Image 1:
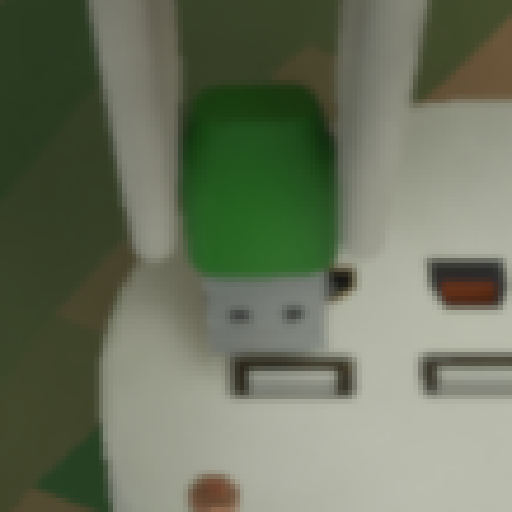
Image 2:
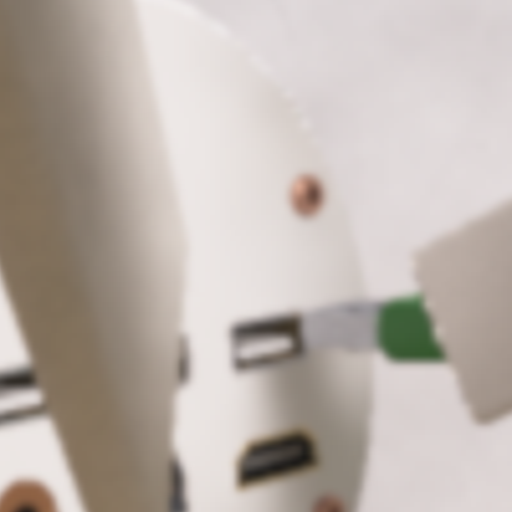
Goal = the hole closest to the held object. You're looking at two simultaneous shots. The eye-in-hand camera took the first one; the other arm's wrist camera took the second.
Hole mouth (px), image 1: x=292, y=376
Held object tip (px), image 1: x=269, y=338
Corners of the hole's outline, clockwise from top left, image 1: x=234, y=359, x=349, y=359, x=351, y=393, x=233, y=394
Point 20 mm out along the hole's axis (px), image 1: x=295, y=239
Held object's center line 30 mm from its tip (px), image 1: x=254, y=106
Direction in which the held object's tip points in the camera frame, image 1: [0.05, 0.79, 0.61]
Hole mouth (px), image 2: x=268, y=341
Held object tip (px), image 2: x=332, y=322
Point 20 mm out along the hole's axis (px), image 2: x=394, y=348
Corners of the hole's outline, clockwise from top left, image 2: x=232, y=328, x=301, y=313, x=304, y=354, x=235, y=369
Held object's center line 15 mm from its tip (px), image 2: x=431, y=325
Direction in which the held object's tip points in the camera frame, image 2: [-0.83, -0.03, 0.56]
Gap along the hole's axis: 8.3 mm
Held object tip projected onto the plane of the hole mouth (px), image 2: x=281, y=320
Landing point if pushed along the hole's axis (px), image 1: x=268, y=392
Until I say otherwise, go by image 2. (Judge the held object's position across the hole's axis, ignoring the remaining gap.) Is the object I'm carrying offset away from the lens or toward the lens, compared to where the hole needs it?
It's offset away from the lens.
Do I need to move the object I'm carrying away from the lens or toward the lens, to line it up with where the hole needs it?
I need to move it toward the lens.
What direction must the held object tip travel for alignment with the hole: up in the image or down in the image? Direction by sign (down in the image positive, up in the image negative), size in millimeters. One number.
2.7
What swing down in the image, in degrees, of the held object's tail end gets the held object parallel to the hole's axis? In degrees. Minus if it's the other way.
1
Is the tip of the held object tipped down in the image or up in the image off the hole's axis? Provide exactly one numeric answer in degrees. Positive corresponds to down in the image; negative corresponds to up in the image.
1
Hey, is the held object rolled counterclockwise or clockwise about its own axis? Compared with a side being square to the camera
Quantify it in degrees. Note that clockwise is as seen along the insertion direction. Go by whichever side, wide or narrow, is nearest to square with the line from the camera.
Counterclockwise, 9°
